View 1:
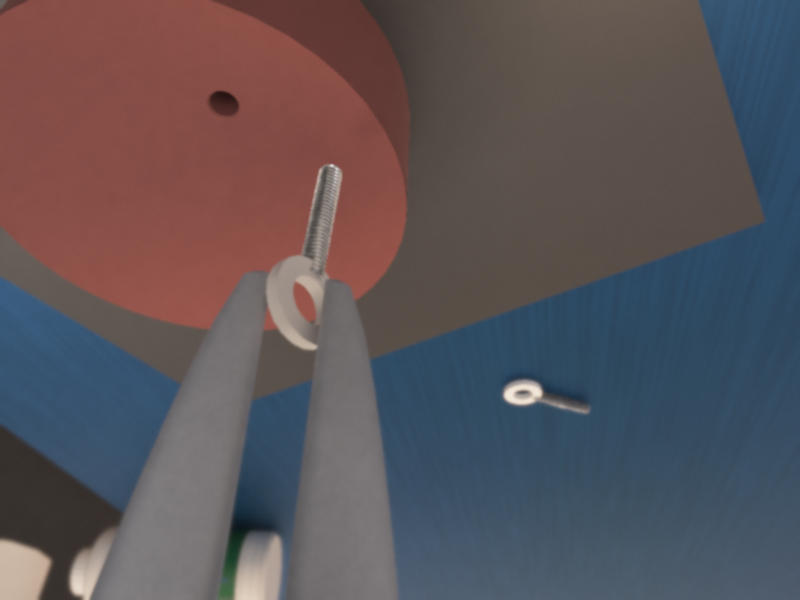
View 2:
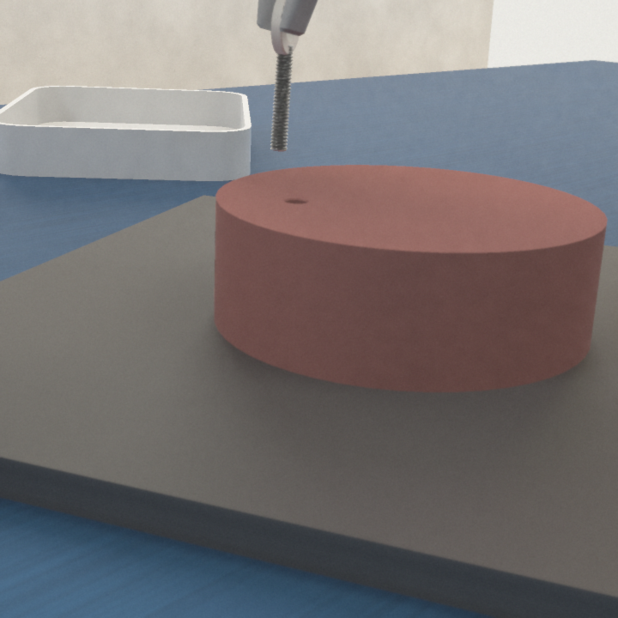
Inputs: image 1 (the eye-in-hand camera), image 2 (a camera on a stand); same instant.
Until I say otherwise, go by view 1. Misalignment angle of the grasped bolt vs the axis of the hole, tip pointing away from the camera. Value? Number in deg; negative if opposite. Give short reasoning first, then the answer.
Tip at [331, 172]
30 mm back along its center line: [303, 312]
If it were straight, that would be at [309, 310]
The difference has a component of 3.1 px farther from the camera
At about 4.36 px/mm, that's 3.1 / 4.36 = 0.7 mm
Its rear end leans asin(0.7 / 30) = 1° that way, so its tip points closer to the camera
=> -1
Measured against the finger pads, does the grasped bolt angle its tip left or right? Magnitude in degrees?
Right, 2°
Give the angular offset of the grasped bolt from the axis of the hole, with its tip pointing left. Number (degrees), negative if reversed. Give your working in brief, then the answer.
Tip at [331, 172]
30 mm back along its center line: [303, 312]
If it were straight, that would be at [309, 310]
The difference has a component of 5.5 px left
At about 7.11 px/mm, that's 5.5 / 7.11 = 0.8 mm
Its rear end leans asin(0.8 / 30) = 2° that way, so its tip points right
=> -2
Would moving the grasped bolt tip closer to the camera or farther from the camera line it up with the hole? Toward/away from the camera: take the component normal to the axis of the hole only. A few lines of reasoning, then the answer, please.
View 1: tip at [331, 172], hole at [223, 104]
View 2: tip at [278, 149], hole at [296, 200]
Let g be the gap along the axis, d the offset away from view 1's camera, and s the offset to the right in view 1
s ≈ 19.8 mm
In view 1 it looks 3.4 mm out along the axis: 0.61 g + 0.79 d - 0.11 s = 3.4
In view 2 it looks 11.6 mm out along the axis: 0.98 g + 0.06 d + 0.21 s = 11.6
Solving: g = 7.5 mm, d = 1.3 mm
=> Closer
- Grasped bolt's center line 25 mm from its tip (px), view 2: [285, 38]
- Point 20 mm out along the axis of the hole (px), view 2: [299, 107]
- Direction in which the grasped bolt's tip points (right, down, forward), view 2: [-0.07, 0.94, 0.33]
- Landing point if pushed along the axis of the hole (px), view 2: [277, 182]
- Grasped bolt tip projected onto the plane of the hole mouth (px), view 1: [335, 144]
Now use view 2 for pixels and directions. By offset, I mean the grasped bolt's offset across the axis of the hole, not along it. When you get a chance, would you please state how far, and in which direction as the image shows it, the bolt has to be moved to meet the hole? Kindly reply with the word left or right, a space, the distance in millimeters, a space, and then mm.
right 4.3 mm
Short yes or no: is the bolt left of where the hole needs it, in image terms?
Yes
